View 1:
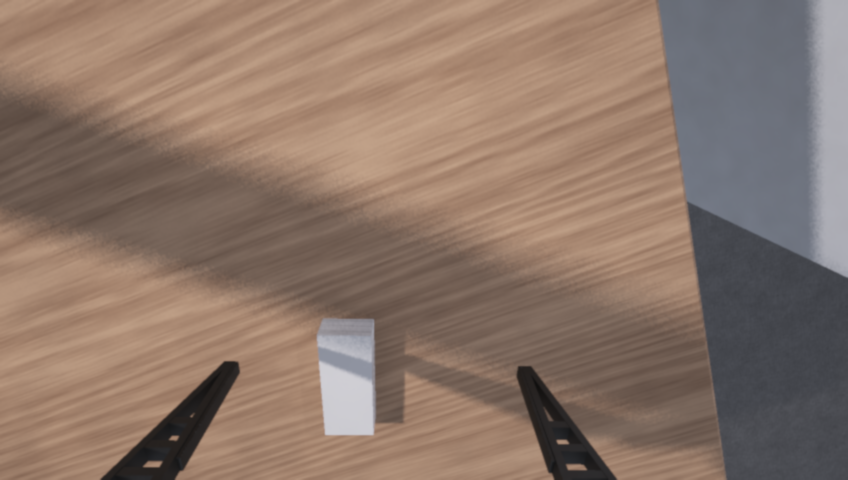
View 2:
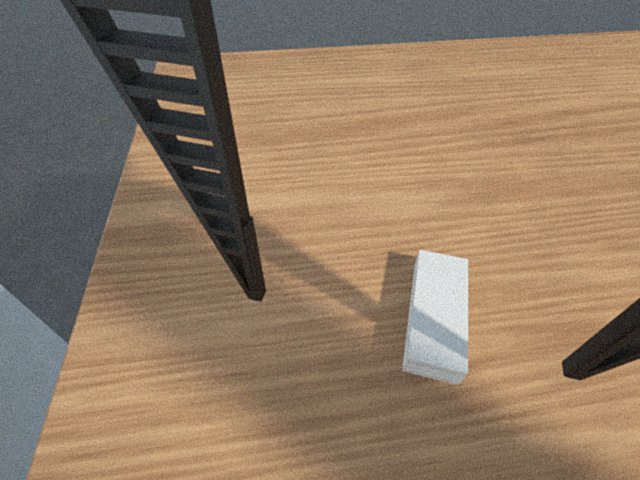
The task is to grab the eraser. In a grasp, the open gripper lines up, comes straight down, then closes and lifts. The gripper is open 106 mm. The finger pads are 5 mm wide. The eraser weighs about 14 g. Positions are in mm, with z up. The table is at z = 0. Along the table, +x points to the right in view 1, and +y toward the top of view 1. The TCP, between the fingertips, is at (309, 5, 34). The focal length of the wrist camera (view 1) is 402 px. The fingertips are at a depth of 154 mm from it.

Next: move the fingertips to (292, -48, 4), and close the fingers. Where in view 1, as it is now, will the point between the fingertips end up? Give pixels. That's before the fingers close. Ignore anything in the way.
(354, 412)

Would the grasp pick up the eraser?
Yes.
